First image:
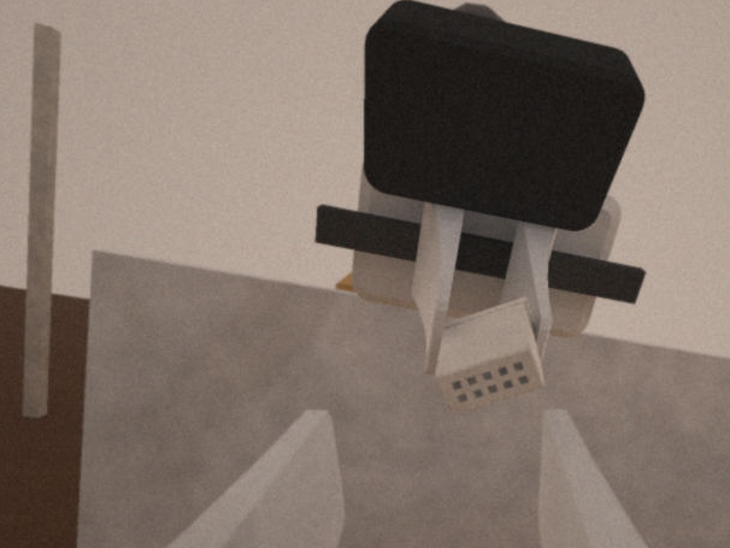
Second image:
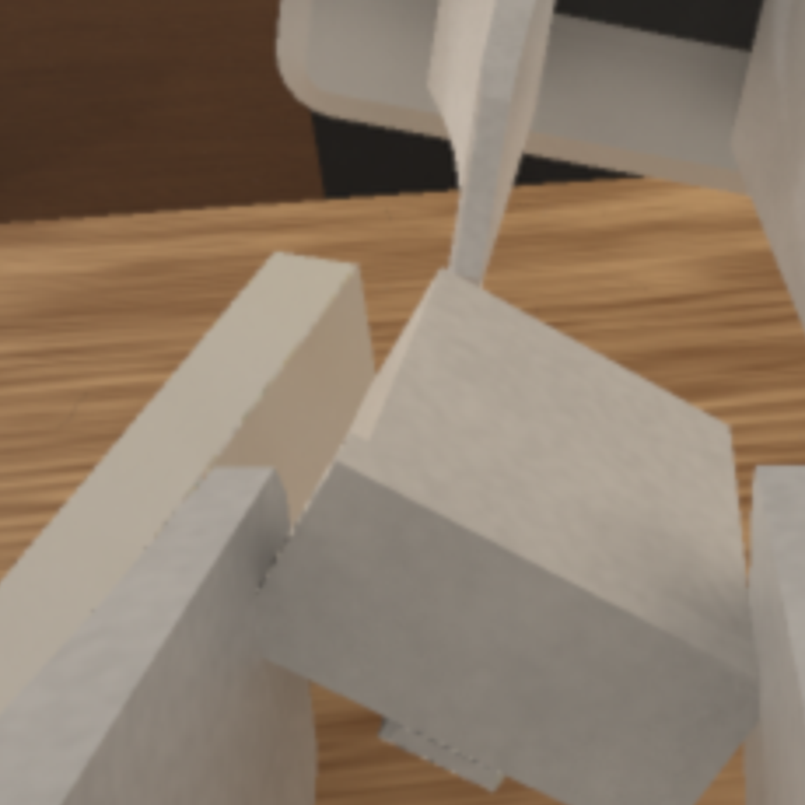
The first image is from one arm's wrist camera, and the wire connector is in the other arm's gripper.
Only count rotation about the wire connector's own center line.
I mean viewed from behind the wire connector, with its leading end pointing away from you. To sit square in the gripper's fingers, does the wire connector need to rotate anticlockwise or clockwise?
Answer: Anticlockwise
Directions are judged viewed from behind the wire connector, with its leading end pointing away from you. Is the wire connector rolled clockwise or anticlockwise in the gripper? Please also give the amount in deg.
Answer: Clockwise, 31°
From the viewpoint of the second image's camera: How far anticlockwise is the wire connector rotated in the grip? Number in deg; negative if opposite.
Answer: -31
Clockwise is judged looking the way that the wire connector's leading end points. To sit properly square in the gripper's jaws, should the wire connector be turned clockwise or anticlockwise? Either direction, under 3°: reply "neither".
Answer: Anticlockwise
